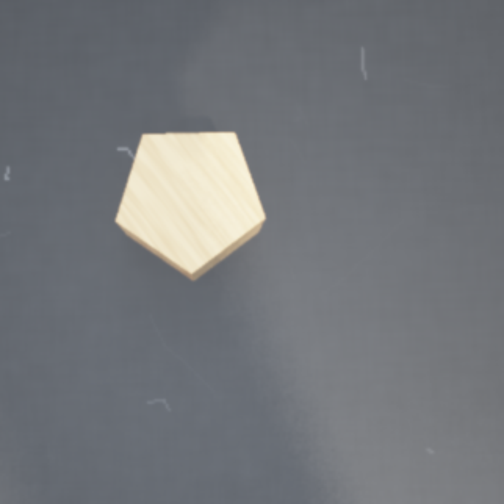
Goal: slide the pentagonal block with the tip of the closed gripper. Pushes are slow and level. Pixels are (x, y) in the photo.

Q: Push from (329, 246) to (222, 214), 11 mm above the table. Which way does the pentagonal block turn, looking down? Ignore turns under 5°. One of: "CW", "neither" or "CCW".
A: neither
